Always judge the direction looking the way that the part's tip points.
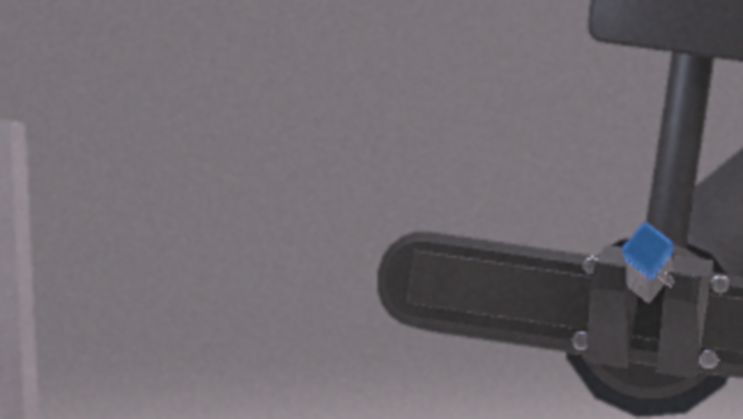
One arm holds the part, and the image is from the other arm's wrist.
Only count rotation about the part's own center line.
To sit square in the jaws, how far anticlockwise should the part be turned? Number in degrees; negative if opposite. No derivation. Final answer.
-30

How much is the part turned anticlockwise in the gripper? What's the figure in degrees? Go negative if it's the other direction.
30
